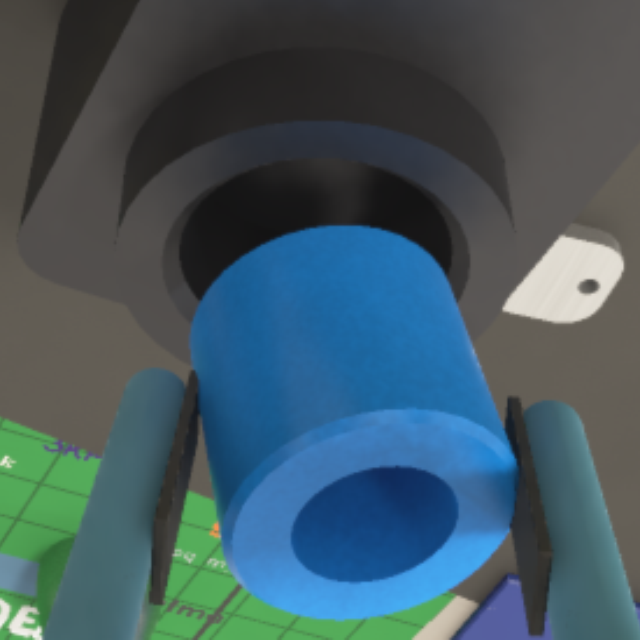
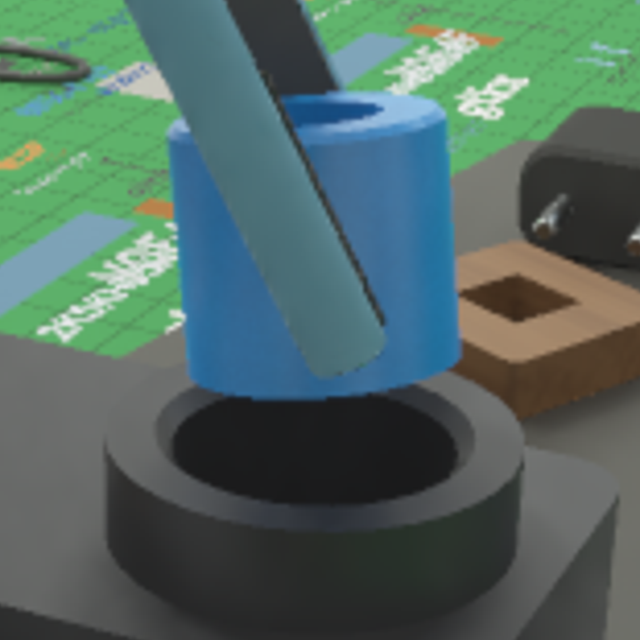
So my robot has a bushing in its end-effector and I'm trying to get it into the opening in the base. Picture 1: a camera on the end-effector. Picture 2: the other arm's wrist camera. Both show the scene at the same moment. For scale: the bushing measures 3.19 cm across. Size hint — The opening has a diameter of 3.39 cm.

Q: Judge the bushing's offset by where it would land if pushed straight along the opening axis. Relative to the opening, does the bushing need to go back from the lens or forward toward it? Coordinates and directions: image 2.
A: Forward toward the lens, 0.8 mm.
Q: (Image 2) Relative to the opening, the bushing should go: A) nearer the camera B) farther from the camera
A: A
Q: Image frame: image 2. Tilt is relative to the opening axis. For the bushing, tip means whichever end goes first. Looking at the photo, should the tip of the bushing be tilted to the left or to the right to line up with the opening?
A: To the left.
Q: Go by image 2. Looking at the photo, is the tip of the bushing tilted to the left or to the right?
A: To the right.
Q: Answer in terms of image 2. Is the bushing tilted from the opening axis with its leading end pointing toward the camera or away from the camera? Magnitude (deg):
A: toward, 10 deg
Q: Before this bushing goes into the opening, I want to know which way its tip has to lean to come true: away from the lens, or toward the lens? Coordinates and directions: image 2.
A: Away from the lens
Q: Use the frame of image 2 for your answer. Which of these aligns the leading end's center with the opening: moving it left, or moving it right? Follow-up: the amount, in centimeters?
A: left, 0.07 cm
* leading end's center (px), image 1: (322, 329)
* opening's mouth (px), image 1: (316, 268)
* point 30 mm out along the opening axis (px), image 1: (318, 478)
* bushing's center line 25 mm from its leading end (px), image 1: (367, 495)
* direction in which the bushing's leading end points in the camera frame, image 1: [-0.18, -0.53, 0.83]
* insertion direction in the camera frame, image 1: [-0.01, -0.62, 0.78]
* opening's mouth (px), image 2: (315, 431)
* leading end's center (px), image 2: (324, 361)
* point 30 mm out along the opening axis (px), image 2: (324, 192)
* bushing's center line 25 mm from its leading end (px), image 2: (308, 149)
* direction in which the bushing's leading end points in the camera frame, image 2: [0.07, 0.96, 0.28]
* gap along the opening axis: 0.88 cm
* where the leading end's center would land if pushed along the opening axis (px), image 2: (321, 429)
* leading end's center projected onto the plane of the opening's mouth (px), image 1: (322, 273)
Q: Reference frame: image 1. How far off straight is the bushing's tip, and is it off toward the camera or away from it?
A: 6°, away from the camera
